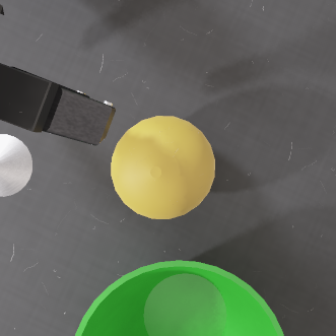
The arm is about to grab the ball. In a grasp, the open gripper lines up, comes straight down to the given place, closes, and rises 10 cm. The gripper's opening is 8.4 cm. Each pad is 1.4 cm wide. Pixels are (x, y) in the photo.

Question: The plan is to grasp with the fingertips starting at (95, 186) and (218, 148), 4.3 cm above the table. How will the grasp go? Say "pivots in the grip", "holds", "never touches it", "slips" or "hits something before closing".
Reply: holds
